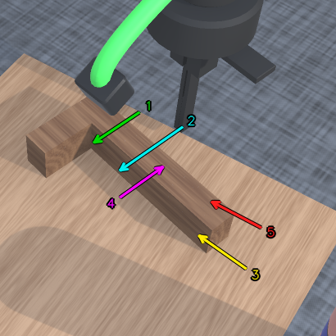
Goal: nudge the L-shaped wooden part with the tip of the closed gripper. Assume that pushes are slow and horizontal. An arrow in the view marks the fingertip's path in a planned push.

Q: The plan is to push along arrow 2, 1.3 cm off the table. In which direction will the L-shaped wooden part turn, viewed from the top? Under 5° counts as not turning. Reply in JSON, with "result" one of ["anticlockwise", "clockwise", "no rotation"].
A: {"result": "no rotation"}
